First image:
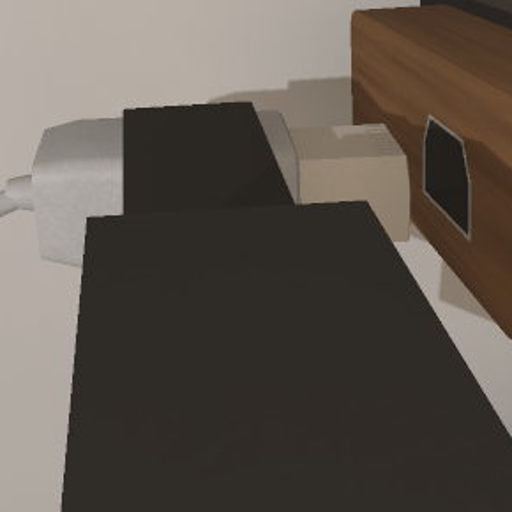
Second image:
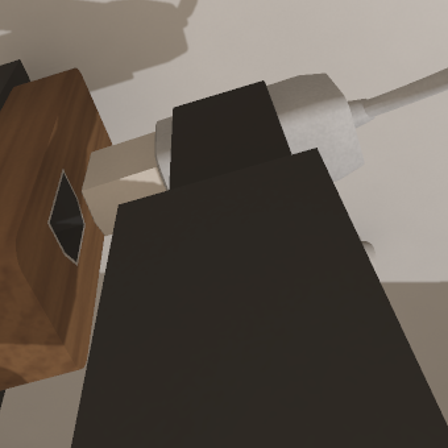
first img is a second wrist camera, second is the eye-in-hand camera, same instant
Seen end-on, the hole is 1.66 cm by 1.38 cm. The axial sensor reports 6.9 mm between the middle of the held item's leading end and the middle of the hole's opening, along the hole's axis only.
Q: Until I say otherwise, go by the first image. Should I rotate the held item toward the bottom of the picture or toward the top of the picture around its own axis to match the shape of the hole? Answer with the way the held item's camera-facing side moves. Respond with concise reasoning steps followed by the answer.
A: Across its leading end, its midline runs from [393, 213] to [395, 138]
Matched to the hole, that would run from [394, 215] to [394, 137]
So it's rolled about 6° toward the bottom of the picture
=> up
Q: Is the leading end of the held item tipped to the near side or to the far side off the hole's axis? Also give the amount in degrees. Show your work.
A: If it were straight, the held item would be seen about 72° from end-on
It's seen about 74° from end-on
Its back end leans 74 - 72 = 2° to the far side, so its leading end points to the near side
=> near side, 2 degrees
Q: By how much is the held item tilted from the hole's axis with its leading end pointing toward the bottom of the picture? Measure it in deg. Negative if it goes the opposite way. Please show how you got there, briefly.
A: Leading end at [394, 176]
50 mm back along its center line: [91, 189]
If it were straight, that would be at [90, 194]
The difference has a component of 5.2 px toward the top of the picture
At about 6.2 px/mm, that's 5.2 / 6.2 = 0.8 mm
Its back end leans asin(0.8 / 50) = 1° that way, so its leading end points toward the bottom of the picture
=> 1
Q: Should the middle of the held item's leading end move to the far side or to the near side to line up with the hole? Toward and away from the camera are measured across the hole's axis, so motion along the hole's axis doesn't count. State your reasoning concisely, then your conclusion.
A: The first image: leading end at [394, 176], hole at [445, 171]
The second image: leading end at [96, 195], hole at [68, 219]
Let g be the gap along the axis, d the offset away from the first image's camera, and s the offset downward in the first image
s ≈ 0.4 mm
In the first image it looks 7.7 mm out along the axis: 0.93 g + 0.36 d = 7.7
In the second image it looks -3.3 mm across the axis (down is positive): -0.88 d - 0.48 s = -3.3
Solving: g = 6.9 mm, d = 3.5 mm
=> near side
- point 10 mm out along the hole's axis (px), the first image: [382, 174]
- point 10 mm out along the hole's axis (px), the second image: [111, 207]
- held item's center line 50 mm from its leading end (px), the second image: [308, 128]
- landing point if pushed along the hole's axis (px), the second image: [68, 204]
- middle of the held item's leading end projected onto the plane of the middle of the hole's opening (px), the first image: [437, 173]
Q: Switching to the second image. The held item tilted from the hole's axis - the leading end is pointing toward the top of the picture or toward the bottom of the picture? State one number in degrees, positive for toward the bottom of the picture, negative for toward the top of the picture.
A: 1
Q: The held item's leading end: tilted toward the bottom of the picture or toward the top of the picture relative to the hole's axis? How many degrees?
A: down, 1 degree
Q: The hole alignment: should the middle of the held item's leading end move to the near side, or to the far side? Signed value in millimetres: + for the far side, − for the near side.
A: -1.4
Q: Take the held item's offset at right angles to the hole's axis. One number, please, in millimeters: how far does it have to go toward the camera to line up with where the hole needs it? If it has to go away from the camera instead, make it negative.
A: +1.4 mm
